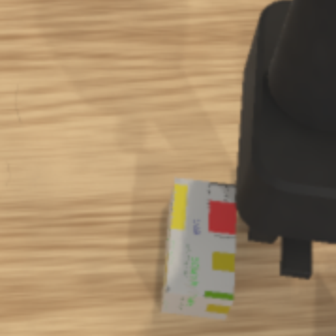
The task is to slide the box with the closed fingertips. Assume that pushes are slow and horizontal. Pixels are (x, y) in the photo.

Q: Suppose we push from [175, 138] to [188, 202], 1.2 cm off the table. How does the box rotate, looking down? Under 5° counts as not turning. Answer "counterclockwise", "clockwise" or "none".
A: none

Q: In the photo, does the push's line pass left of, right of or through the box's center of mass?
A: Through it

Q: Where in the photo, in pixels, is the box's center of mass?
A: [199, 247]

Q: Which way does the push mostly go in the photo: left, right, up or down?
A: down
